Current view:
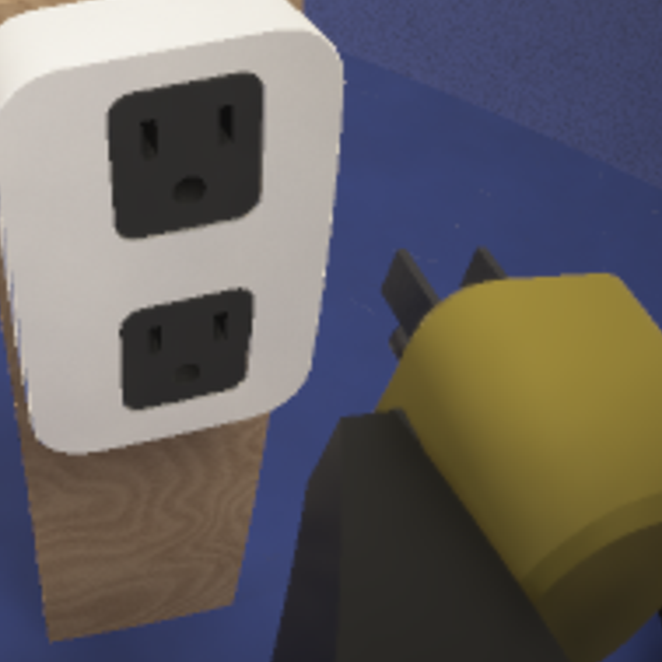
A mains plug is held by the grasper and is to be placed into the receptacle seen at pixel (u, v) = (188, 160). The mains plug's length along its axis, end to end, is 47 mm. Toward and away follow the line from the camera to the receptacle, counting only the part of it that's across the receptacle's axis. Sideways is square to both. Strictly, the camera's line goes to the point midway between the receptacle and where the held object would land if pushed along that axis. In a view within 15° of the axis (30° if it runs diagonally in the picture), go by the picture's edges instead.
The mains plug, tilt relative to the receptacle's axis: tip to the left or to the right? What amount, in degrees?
1.5° right
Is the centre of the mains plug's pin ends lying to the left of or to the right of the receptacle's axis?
Right
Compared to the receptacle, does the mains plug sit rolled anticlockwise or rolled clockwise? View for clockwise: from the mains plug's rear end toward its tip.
Clockwise
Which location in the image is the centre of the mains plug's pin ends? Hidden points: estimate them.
(418, 298)
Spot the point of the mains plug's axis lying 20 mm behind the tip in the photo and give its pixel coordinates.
(488, 415)
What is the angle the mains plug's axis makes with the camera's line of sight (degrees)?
52.4
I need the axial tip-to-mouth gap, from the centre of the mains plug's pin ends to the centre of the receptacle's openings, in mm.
41.3
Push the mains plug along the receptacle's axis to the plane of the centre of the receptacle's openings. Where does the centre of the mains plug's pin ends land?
(296, 130)
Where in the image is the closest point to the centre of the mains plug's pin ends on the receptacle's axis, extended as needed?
(286, 341)
